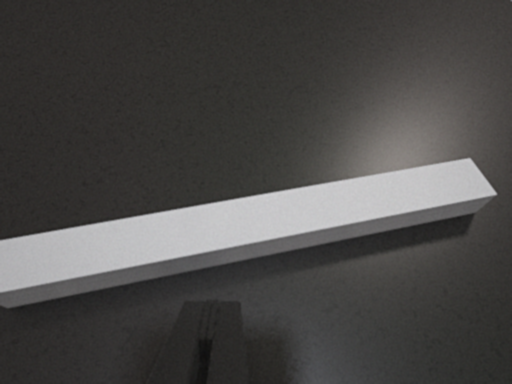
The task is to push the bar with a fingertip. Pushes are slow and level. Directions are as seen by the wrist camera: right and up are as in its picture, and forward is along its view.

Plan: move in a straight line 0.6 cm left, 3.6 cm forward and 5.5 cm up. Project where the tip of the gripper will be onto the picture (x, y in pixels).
(209, 150)

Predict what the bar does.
It slides, and turns clockwise by about 30° (seen from above).
